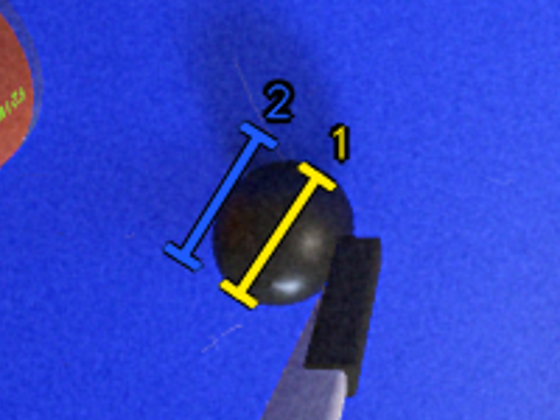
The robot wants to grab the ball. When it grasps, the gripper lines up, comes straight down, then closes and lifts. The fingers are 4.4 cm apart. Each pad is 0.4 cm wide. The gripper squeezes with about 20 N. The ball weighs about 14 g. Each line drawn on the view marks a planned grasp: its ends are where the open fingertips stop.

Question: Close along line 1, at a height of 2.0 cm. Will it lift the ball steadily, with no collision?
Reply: Yes.
